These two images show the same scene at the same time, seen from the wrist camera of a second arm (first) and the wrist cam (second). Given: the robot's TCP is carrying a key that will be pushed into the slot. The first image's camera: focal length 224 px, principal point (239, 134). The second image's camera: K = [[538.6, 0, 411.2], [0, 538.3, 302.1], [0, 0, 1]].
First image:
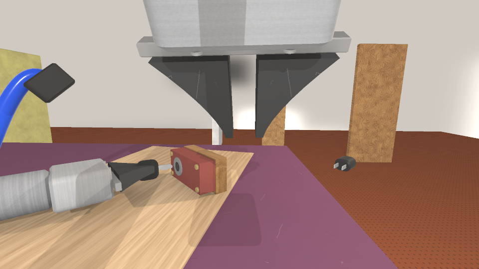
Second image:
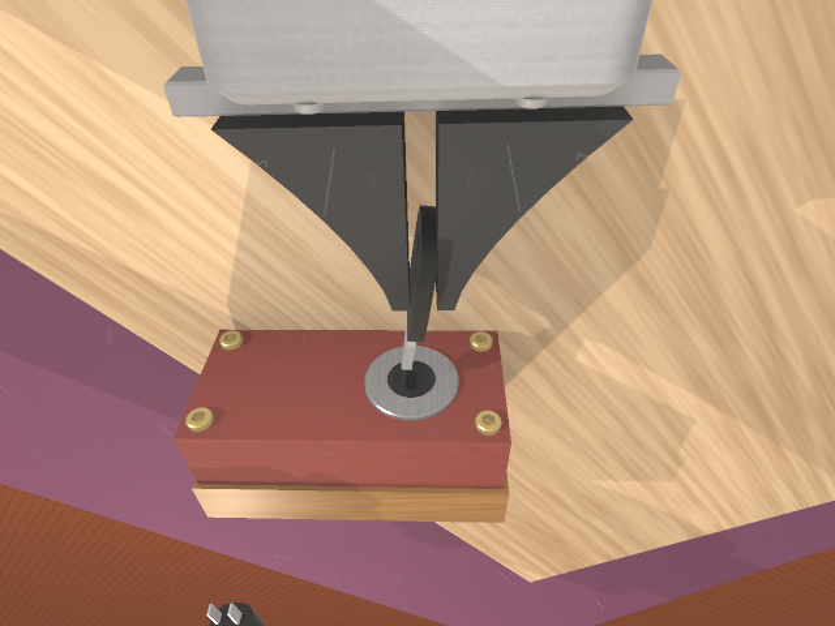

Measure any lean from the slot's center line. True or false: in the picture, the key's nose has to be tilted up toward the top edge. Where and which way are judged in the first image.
True

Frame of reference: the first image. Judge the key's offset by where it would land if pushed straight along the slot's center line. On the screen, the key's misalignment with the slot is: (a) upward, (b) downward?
(a) upward

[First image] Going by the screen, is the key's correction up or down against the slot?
The correction is down on the screen.

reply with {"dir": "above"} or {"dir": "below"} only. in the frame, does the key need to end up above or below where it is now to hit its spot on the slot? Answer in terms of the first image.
{"dir": "below"}

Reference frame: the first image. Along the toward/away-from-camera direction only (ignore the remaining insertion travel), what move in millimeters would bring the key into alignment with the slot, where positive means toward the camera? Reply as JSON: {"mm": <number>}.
{"mm": -2.0}

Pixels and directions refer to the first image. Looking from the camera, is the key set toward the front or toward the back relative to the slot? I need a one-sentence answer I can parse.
It is set toward the front.

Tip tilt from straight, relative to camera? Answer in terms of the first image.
8° toward the camera.
